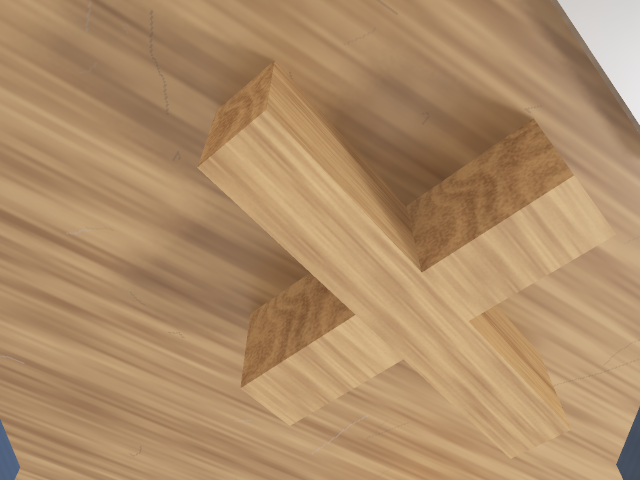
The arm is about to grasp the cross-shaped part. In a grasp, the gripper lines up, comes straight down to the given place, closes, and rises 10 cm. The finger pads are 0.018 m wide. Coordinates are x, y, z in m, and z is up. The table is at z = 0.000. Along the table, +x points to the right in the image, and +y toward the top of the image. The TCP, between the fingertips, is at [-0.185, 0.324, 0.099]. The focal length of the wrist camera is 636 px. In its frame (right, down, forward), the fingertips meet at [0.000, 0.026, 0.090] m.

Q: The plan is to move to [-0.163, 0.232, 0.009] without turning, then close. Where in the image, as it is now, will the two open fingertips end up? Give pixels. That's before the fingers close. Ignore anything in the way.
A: [252, 394] and [512, 393]

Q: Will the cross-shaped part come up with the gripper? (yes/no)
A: no
